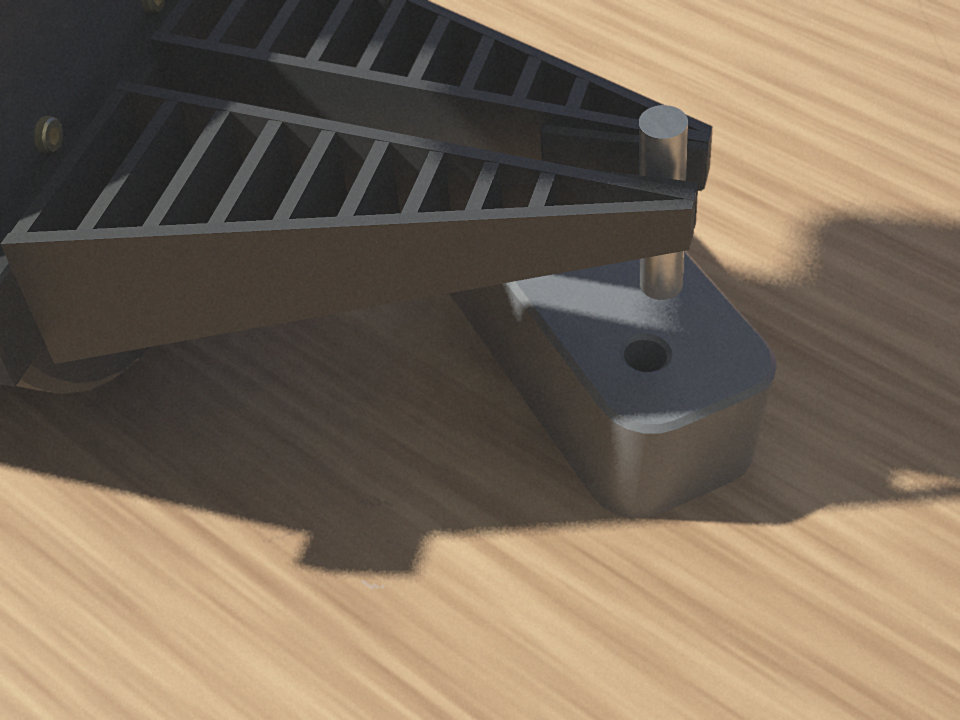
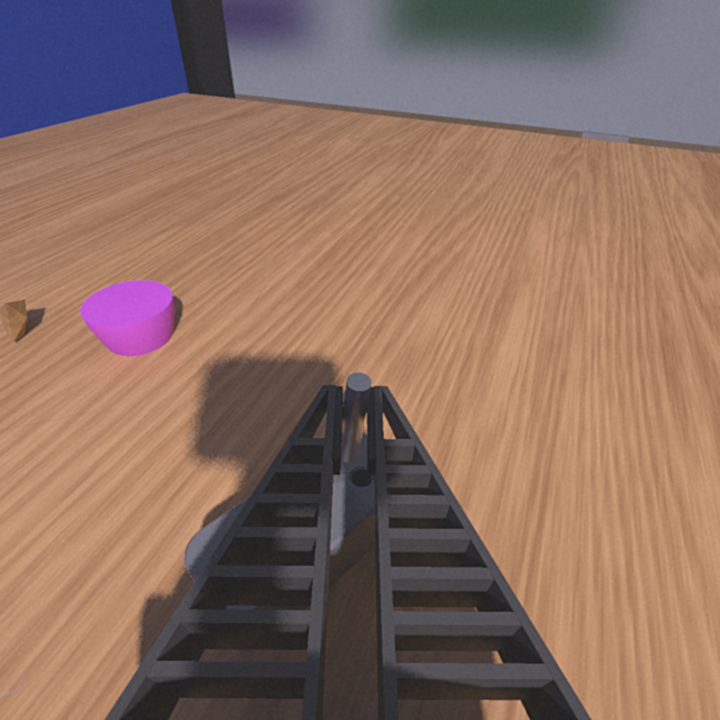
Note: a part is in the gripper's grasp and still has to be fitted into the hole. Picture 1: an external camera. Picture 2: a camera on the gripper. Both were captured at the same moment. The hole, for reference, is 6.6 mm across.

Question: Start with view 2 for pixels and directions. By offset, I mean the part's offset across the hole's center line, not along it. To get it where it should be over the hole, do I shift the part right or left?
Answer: right
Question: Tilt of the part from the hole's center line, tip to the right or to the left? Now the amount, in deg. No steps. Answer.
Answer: Left, 5 deg
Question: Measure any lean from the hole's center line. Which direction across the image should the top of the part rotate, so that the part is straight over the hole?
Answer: Left
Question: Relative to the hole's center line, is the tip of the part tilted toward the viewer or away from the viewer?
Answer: Away
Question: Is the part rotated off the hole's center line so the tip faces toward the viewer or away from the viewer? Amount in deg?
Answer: Away, 5 deg
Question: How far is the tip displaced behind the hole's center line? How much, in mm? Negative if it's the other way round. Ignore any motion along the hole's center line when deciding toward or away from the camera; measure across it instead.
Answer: 0.4
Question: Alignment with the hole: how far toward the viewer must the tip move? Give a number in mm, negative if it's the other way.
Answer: 0.4
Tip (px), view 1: [661, 283]
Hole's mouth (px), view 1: [645, 352]
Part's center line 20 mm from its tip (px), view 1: [662, 187]
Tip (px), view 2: [348, 453]
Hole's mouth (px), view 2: [361, 476]
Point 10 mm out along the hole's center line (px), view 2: [362, 456]
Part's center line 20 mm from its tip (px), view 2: [354, 411]
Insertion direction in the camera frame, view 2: [-0.02, 0.77, 0.64]
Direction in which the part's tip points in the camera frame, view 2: [-0.10, 0.70, 0.70]
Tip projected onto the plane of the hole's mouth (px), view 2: [348, 475]
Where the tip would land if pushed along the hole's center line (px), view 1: [653, 333]
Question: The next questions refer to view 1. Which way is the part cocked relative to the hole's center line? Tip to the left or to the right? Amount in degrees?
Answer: Right, 5 deg
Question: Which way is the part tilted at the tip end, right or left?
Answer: Right
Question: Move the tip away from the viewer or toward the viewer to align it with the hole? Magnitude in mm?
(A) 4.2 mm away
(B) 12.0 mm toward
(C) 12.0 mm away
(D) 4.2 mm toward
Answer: D
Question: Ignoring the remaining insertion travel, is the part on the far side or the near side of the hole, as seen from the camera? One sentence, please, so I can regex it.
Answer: It is on the far side.
